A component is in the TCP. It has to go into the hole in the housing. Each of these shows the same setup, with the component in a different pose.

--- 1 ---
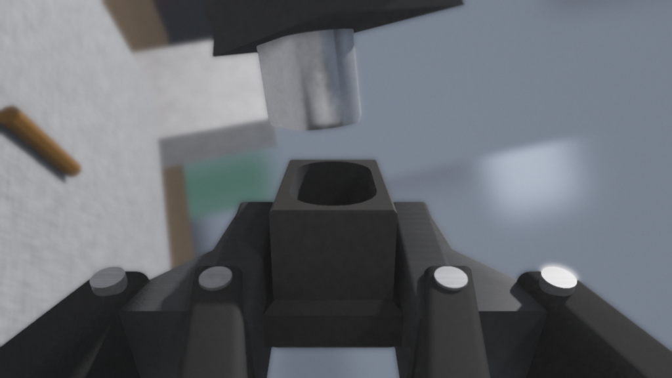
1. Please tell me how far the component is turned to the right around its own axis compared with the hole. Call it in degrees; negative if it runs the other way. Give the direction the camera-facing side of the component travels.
27

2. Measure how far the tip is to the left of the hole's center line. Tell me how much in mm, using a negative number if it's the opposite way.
3
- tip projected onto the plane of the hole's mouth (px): (313, 179)
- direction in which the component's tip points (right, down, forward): [0.12, 0.96, 0.27]

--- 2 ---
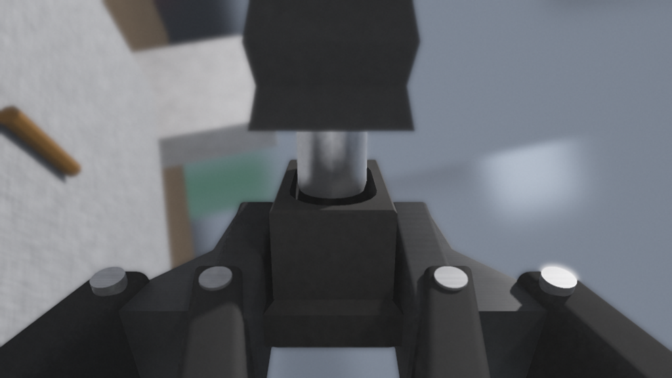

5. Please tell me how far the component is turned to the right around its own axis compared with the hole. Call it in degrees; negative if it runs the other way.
0

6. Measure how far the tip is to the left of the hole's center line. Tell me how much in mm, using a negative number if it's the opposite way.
0
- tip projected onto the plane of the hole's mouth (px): (332, 180)
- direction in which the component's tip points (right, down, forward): [0.00, 0.95, 0.32]
